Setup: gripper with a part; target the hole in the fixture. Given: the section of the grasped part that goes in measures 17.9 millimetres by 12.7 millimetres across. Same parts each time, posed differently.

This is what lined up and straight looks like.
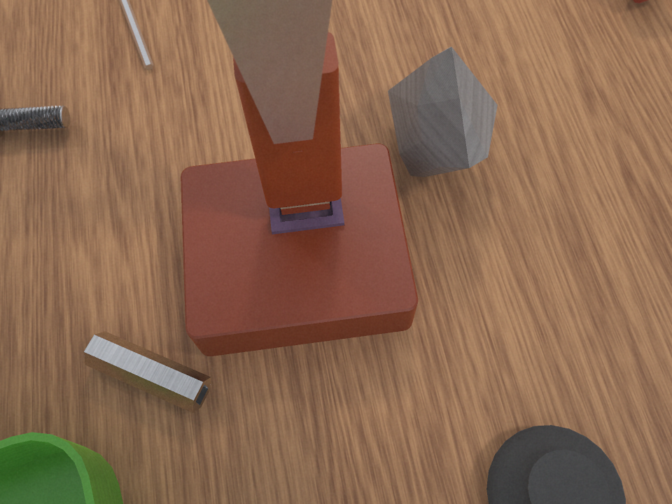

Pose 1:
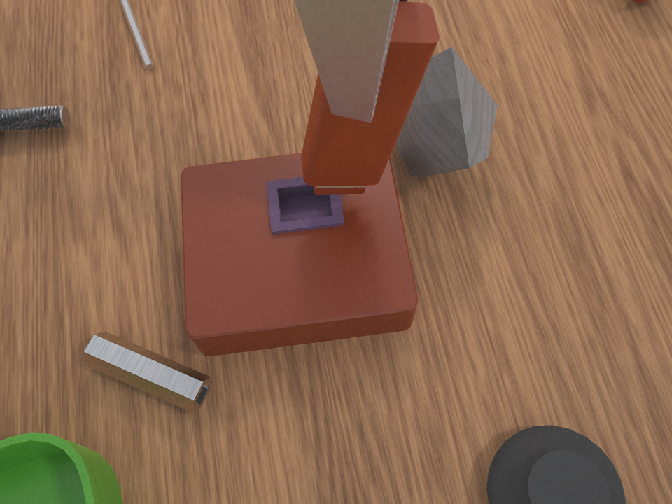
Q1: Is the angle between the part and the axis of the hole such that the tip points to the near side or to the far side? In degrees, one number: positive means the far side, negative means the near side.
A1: -1.0
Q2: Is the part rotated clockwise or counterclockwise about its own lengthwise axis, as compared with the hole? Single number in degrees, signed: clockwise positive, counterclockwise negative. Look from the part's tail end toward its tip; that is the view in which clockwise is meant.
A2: +0.6
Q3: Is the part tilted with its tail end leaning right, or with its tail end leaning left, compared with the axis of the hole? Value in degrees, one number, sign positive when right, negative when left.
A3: +10.9
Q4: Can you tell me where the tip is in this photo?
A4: [337, 180]
